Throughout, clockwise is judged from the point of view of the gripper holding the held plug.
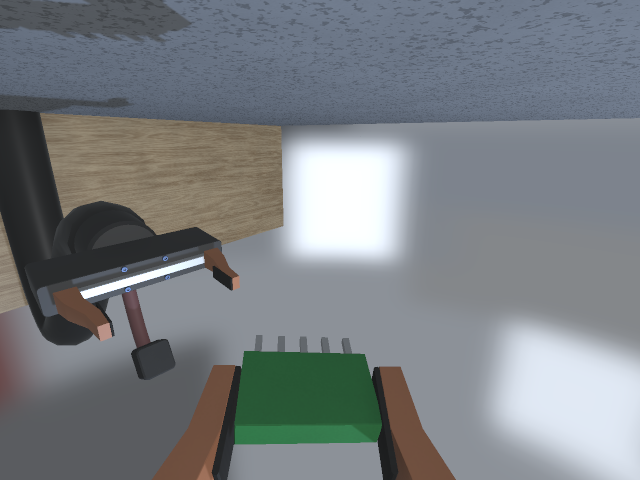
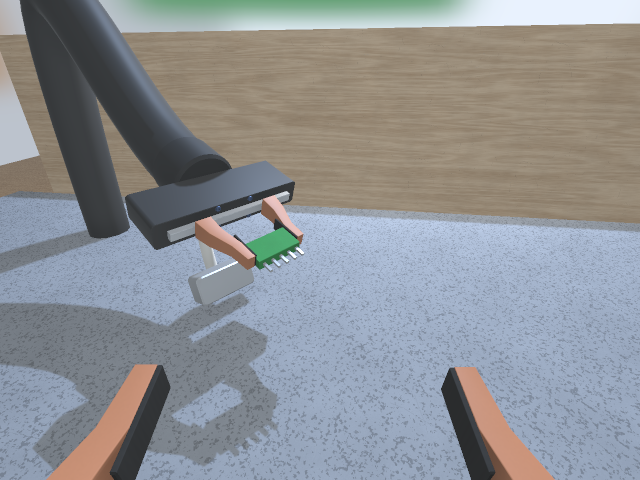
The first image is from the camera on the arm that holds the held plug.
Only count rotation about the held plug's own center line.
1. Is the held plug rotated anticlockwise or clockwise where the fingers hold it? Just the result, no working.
Clockwise
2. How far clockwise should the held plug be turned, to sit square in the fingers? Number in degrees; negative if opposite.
-6
